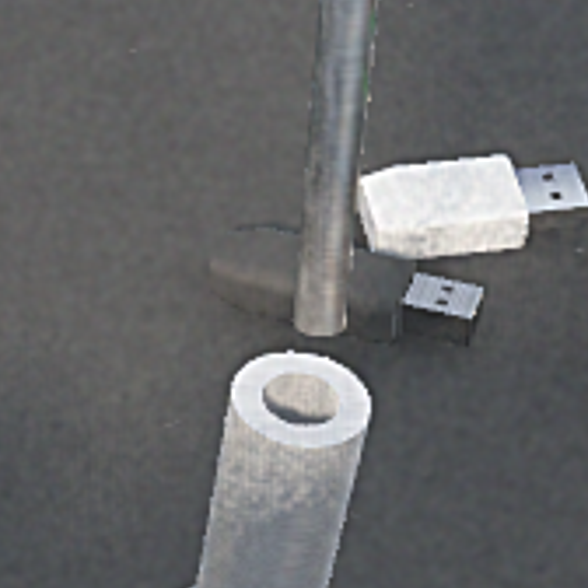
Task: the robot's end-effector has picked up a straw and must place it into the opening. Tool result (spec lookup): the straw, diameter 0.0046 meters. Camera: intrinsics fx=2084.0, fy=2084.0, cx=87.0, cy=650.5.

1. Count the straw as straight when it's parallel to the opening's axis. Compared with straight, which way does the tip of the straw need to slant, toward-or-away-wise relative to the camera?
Away from the camera
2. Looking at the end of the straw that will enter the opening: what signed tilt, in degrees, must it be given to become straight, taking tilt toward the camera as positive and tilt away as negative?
-5.3°
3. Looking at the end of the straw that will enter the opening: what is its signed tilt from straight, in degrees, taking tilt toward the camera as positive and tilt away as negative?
5.3°
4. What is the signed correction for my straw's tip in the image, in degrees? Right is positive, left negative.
-5.7°
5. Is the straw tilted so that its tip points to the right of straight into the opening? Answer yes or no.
yes
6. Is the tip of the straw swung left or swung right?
It's swung right.
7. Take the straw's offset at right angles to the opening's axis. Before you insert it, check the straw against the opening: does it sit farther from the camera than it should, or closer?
Farther
